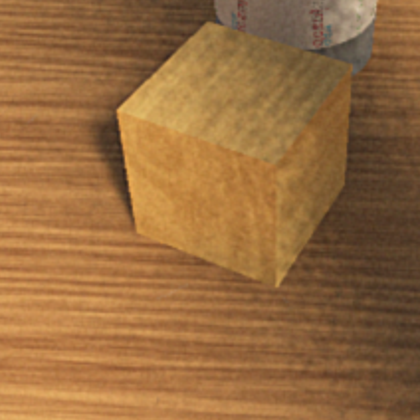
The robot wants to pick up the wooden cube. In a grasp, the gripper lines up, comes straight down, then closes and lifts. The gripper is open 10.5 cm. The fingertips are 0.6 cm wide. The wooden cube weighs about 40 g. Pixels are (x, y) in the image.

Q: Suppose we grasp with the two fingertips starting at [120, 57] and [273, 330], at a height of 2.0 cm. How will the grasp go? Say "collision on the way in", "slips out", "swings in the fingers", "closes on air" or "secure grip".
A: slips out
